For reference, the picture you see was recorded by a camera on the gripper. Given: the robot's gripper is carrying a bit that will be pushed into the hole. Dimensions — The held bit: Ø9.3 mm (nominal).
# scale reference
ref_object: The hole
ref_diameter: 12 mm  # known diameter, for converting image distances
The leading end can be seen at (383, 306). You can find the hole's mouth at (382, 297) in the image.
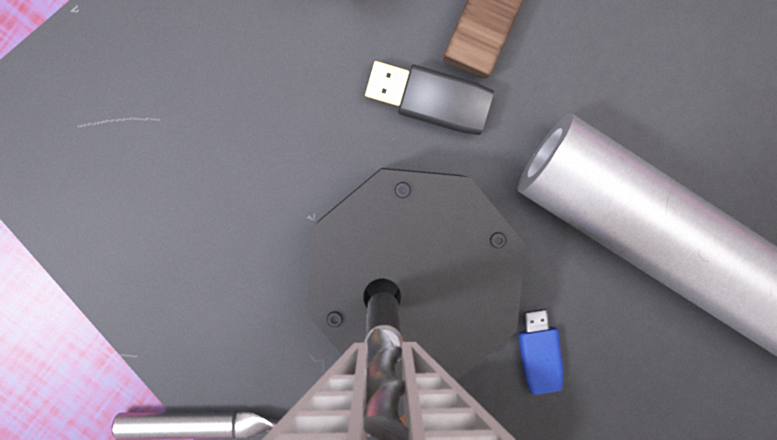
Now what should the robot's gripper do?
Shift the bit 1.0 mm up in the image. Then guide it straight in.
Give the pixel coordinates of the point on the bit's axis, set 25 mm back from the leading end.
(383, 327)
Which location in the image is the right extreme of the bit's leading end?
(395, 306)
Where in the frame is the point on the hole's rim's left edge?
(363, 297)
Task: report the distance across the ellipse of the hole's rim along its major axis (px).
38
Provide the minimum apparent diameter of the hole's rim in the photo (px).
37
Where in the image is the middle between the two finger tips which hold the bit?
(385, 363)
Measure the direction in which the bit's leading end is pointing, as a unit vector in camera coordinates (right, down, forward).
[-0.01, -0.09, 1.00]
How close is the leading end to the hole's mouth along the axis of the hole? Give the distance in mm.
Unclear from nearly end-on: probably 0 to 19 mm. A side view would help.
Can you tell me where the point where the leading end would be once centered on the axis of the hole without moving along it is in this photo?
(382, 303)
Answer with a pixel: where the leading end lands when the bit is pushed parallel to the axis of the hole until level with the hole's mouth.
(383, 300)
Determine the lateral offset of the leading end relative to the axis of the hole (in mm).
1.0
